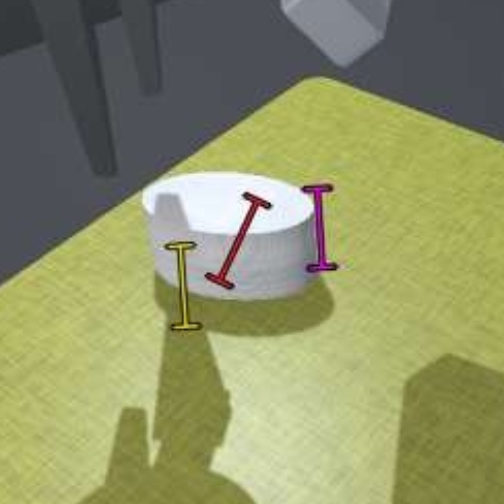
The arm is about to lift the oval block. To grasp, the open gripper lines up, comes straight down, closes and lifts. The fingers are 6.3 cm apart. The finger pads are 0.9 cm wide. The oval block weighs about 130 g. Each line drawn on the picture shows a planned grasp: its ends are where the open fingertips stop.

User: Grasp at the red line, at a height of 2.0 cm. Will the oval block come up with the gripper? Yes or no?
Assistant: Yes
